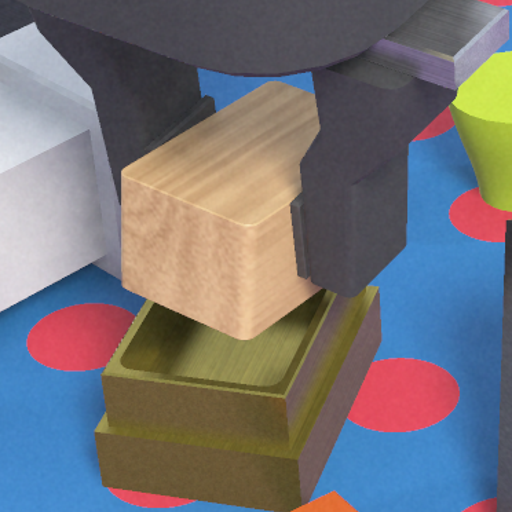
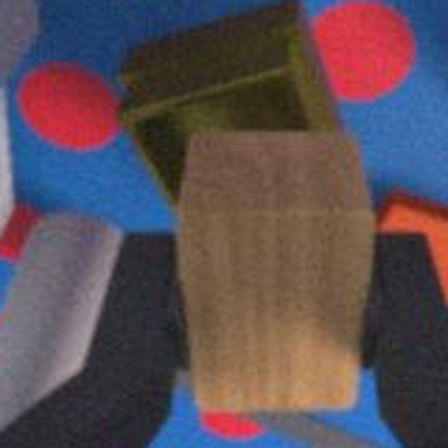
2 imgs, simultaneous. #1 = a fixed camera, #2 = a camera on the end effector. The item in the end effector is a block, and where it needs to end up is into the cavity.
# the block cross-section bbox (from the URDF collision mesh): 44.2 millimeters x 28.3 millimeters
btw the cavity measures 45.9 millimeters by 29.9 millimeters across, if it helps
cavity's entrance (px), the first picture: (236, 303)
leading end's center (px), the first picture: (258, 261)
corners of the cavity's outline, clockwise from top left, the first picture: (198, 227), (350, 243), (277, 388), (114, 367)
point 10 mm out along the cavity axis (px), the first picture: (231, 257)
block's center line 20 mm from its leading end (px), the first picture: (261, 162)
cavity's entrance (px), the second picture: (247, 195)
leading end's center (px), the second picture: (273, 233)
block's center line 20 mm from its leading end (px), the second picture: (275, 312)
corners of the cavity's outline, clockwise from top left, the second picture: (128, 122), (281, 80), (350, 258), (221, 283)
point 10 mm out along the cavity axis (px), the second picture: (243, 230)
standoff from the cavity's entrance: 11 mm
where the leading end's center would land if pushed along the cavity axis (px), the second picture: (276, 195)
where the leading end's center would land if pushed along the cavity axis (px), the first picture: (262, 311)
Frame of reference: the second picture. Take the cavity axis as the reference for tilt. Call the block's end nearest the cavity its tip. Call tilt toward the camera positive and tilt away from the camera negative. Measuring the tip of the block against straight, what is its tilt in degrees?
-5°
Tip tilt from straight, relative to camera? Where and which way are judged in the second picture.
5° away from the camera.
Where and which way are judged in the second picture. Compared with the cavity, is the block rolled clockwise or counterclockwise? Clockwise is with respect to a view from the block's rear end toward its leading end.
clockwise
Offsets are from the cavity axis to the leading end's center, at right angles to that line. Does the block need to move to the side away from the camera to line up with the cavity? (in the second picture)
Yes
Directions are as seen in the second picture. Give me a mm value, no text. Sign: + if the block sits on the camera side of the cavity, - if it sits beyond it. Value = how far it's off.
1
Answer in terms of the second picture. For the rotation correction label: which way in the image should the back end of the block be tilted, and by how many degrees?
Left, 4°
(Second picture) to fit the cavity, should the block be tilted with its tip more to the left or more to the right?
right
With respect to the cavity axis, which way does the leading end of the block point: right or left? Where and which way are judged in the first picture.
left
